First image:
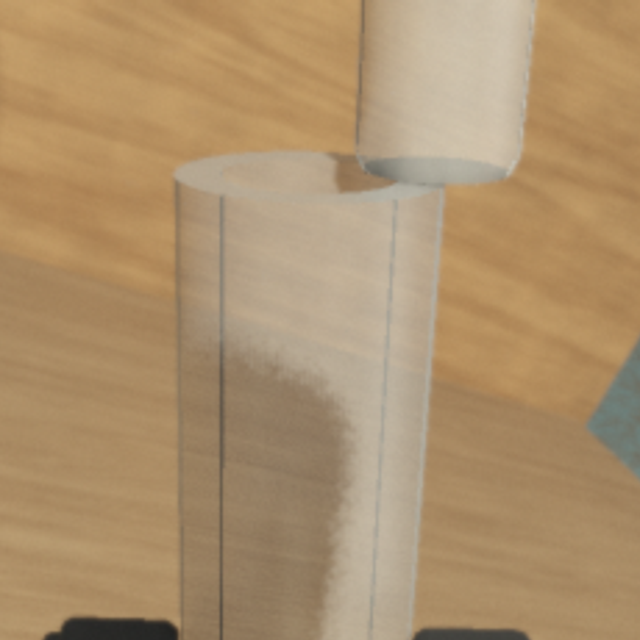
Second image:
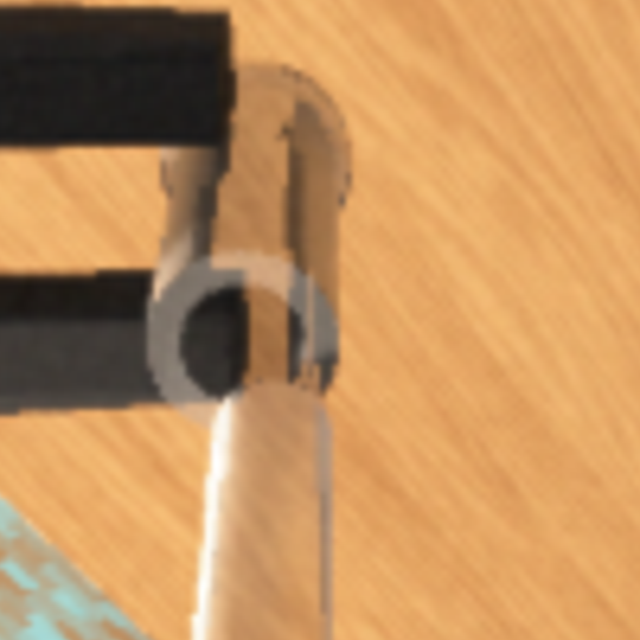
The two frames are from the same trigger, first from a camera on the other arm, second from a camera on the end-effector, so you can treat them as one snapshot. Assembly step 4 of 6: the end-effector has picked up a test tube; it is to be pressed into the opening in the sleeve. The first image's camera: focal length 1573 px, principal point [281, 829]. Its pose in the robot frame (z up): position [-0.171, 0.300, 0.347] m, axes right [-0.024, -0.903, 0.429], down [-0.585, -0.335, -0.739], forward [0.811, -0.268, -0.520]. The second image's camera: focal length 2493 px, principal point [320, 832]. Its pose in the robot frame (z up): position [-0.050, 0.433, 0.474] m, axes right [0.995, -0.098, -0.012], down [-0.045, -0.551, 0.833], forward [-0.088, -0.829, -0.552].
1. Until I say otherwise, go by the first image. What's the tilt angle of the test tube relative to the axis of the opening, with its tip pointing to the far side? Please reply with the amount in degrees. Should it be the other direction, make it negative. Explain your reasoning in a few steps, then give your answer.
If it were straight, the test tube would be seen about 80° from end-on
It's seen about 80° from end-on
Its rear end leans 80 - 80 = 0°
=> 0

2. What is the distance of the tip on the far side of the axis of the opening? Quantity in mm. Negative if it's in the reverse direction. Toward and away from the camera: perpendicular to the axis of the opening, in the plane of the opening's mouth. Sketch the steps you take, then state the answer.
The first image: tip at [435, 169], opening at [309, 175]
The second image: tip at [273, 430], opening at [243, 345]
Let g be the gap along the axis, d the offset away from the first image's camera, and s the offset to the right in the first image
s ≈ 7.5 mm
In the first image it looks 0.5 mm out along the axis: 0.98 g + 0.18 d - 0.01 s = 0.5
In the second image it looks 3.0 mm across the axis (right is positive): 1.0 d + 0.09 s = 3.0
Solving: g = 0.2 mm, d = 2.3 mm
=> 2.3
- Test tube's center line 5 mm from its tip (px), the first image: [442, 78]
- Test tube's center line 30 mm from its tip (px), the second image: [266, 593]
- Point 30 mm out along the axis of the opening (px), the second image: [232, 499]
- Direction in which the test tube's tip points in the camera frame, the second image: [0.00, -0.53, 0.85]
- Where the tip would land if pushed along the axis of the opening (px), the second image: [273, 430]
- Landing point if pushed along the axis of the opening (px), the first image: [435, 172]
